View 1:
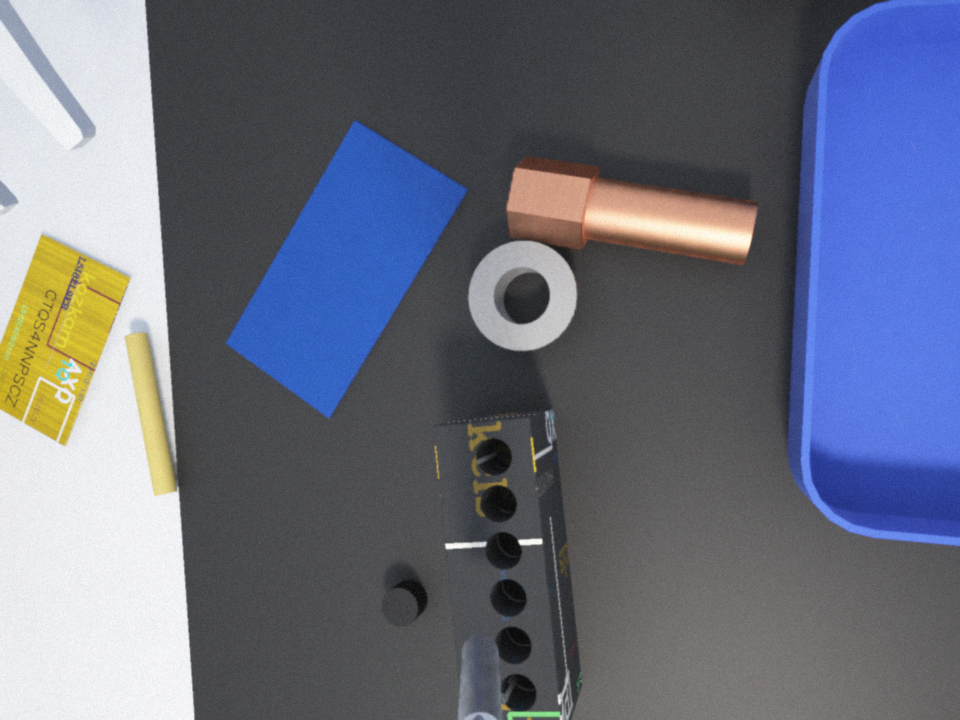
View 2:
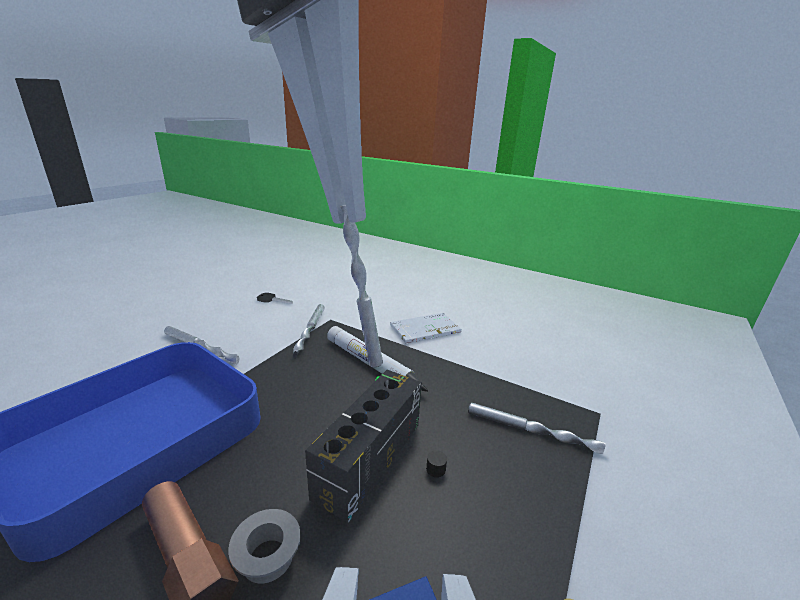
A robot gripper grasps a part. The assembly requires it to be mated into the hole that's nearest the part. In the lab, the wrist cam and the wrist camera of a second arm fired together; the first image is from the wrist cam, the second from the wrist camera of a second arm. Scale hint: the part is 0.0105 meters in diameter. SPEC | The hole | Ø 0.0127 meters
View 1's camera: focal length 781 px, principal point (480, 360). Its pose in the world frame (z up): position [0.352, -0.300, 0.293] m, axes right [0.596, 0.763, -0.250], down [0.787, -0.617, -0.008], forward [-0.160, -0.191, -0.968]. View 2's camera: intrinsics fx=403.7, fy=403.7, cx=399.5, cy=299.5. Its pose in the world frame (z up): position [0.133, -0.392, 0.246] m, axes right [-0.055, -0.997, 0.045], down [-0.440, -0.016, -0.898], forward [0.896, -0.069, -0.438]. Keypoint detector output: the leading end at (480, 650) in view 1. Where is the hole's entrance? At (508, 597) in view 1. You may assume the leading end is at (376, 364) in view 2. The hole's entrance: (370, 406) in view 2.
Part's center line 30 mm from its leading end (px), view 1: (480, 694)
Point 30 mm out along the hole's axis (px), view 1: (486, 626)
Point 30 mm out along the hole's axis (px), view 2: (371, 374)
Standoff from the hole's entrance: 35.9 mm
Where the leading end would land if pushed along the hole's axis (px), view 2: (375, 402)
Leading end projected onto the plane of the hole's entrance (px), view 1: (506, 613)
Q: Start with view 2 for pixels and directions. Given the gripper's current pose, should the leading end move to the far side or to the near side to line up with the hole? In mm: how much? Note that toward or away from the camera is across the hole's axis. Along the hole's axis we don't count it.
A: Near side, 3.8 mm
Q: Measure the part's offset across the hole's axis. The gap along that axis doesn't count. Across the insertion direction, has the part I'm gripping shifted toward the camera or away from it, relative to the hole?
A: It has shifted away from the camera.
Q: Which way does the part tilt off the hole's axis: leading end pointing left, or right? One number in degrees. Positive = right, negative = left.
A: 11
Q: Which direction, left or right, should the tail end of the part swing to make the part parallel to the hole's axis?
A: Right
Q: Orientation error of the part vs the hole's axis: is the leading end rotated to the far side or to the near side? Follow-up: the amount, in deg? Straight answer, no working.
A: Near side, 9°
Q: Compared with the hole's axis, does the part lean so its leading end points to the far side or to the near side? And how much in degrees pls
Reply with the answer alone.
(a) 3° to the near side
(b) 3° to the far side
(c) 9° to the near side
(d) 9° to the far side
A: c
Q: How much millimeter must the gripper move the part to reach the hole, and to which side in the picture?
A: 3.6 mm to the left
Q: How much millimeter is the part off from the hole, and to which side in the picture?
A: 3.6 mm to the right
